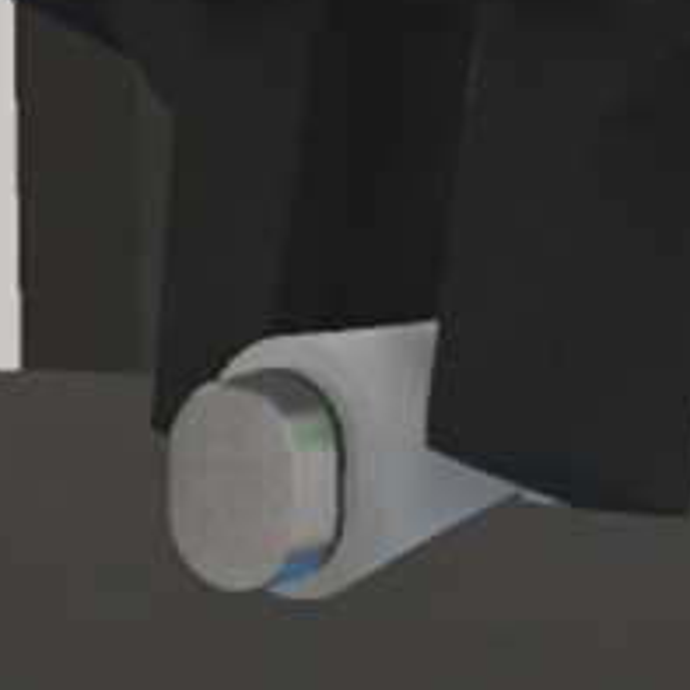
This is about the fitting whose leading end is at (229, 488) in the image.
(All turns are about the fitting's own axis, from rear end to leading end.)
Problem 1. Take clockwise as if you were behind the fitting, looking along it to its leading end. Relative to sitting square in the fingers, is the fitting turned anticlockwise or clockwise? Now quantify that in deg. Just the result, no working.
4 degrees anticlockwise
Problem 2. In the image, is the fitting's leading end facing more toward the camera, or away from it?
Toward
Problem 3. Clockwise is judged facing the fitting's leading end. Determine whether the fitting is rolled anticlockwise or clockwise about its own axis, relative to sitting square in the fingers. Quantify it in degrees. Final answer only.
4 degrees clockwise
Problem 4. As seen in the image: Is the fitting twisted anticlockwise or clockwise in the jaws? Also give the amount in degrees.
4 degrees clockwise
